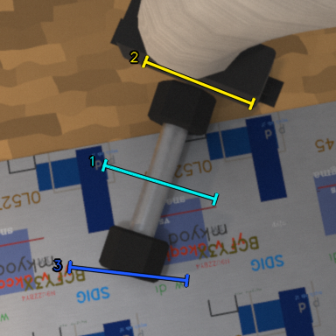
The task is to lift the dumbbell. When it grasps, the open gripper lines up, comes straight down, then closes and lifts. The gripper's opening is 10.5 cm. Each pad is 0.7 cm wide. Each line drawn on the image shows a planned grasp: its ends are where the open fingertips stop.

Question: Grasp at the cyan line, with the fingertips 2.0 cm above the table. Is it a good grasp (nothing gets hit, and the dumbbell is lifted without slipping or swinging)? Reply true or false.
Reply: true
